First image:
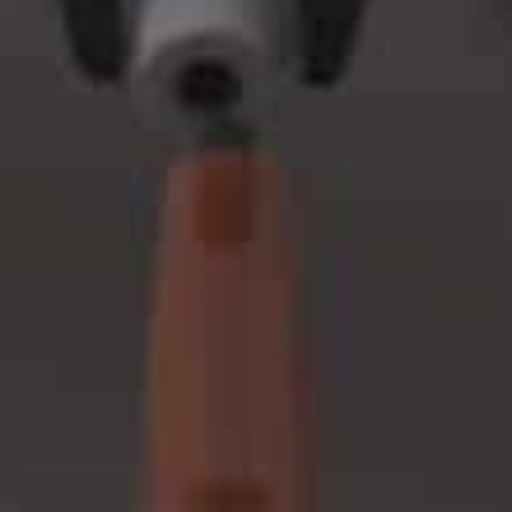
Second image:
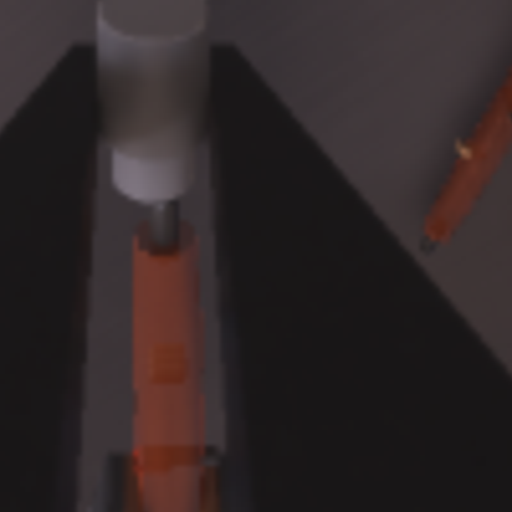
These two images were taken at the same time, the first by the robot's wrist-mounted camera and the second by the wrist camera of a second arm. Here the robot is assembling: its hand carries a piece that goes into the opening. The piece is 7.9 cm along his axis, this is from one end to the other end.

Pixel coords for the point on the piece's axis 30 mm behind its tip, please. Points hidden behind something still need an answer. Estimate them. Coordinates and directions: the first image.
(227, 457)
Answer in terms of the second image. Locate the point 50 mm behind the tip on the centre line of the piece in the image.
(170, 463)
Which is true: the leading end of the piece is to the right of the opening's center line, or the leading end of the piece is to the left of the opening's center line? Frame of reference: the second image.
Right
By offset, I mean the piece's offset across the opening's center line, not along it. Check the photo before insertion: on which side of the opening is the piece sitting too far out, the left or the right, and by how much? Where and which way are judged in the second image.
The right, 1.3 mm
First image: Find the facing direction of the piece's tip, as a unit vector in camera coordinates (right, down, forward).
[-0.02, -0.66, 0.75]
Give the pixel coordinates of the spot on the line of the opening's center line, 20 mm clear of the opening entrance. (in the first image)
(199, 277)
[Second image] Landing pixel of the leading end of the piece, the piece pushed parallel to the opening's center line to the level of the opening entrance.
(164, 171)
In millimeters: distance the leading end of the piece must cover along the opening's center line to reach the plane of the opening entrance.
3.9 mm
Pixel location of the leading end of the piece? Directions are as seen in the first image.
(226, 138)
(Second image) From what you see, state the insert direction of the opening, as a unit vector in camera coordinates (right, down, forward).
[0.00, -0.84, -0.55]
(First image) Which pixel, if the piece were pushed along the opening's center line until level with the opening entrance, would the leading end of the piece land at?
(227, 104)
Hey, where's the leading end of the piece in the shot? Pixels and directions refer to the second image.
(164, 196)
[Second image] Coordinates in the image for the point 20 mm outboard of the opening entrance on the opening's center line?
(153, 300)
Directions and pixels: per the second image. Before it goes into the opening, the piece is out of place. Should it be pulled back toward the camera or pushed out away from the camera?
Pulled back
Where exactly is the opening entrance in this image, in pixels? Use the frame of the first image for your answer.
(208, 87)
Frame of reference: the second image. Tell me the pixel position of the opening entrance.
(153, 178)
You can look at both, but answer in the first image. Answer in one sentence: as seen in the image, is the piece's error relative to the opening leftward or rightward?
Its error is rightward.
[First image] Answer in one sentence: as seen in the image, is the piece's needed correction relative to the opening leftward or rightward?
Its needed correction is leftward.
